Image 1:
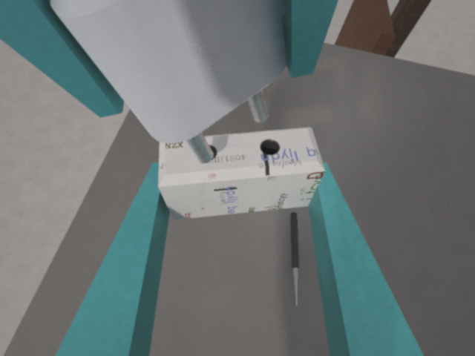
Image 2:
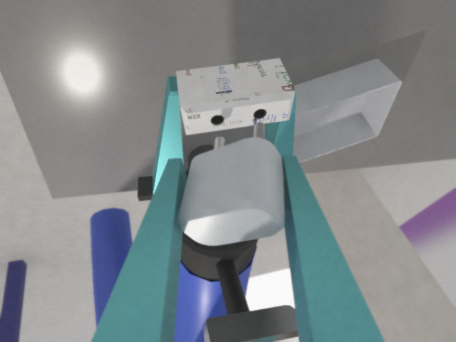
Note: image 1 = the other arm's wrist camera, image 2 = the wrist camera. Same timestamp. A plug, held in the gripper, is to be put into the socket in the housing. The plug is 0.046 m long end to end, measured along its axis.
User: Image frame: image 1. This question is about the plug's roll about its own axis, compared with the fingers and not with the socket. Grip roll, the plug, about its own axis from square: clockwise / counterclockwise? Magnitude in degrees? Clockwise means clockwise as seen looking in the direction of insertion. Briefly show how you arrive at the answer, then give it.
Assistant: Across its tip, its midline runs from (200, 162) to (267, 113)
Square in the fingers, that would run from (195, 148) to (275, 126)
So it's rolled about 28° counterclockwise
Answer: counterclockwise, 28°
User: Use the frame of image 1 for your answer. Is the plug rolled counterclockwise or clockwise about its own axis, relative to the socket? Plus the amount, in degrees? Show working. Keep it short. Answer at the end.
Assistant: Across its tip, its midline runs from (200, 162) to (267, 113)
Matched to the socket, that would run from (195, 148) to (275, 126)
So it's rolled about 28° counterclockwise
Answer: counterclockwise, 28°
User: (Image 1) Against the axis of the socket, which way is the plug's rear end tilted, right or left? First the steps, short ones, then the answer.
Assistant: Tip at (234, 137)
30 mm back along its center line: (190, 36)
If it were straight, that would be at (233, 35)
The difference has a component of 43.9 px left
At about 5.28 px/mm, that's 43.9 / 5.28 = 8.3 mm
Its rear end leans asin(8.3 / 30) = 16° that way, so its tip points right
Answer: left
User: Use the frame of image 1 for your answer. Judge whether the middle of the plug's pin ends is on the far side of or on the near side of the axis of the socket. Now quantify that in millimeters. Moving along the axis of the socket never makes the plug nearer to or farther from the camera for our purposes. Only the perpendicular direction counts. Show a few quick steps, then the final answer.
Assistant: Image 1: tip at (234, 137), socket at (238, 149)
Image 2: tip at (239, 132), socket at (238, 117)
Let g be the gap along the axis, d the offset away from image 1's camera, and s the offset to the right in image 1
s ≈ -1.2 mm
In image 1 it looks 3.4 mm out along the axis: 0.6 g + 0.8 d + 0.01 s = 3.4
In image 2 it looks 6.3 mm out along the axis: 0.71 g - 0.67 d + 0.22 s = 6.3
Solving: g = 7.8 mm, d = -1.6 mm
Answer: near side, 1.6 mm
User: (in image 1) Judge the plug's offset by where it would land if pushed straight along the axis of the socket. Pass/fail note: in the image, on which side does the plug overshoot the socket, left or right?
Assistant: Left
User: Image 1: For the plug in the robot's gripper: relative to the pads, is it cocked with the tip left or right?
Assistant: right
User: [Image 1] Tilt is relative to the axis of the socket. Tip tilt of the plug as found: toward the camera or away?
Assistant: As found, the tip is tilted 3° toward the camera.
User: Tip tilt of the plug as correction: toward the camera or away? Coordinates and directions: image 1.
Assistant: As correction, the tip should be tilted 3° away from the camera.
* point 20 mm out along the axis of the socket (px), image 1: (239, 100)
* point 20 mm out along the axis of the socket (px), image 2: (248, 151)
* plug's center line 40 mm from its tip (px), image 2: (230, 213)
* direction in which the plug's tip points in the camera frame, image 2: [0.10, -0.77, 0.63]
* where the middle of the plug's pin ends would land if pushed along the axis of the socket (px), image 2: (235, 120)
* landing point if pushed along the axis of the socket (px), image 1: (234, 154)
